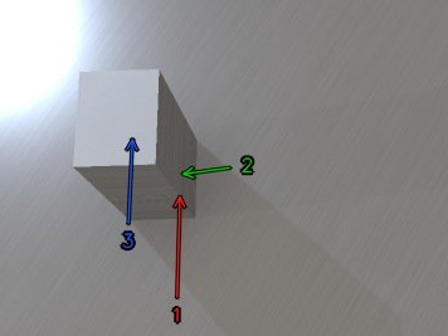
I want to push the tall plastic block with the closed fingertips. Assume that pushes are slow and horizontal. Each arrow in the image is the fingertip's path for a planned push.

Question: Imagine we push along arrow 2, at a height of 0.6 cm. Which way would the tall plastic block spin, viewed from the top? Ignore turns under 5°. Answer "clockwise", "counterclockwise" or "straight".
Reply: straight
